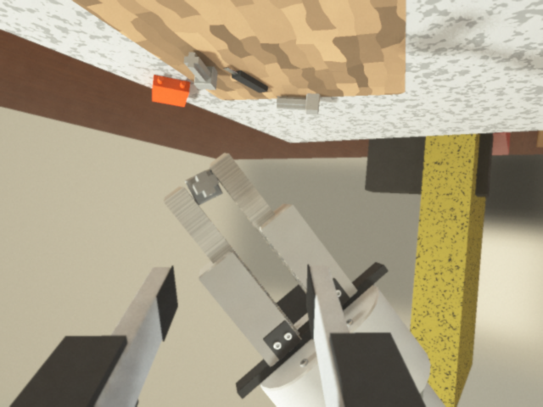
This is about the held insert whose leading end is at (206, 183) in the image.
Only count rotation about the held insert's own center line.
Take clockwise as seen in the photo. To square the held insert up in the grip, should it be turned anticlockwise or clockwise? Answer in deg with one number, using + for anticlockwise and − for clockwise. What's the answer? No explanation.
+11

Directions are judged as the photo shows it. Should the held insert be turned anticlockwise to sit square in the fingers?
yes
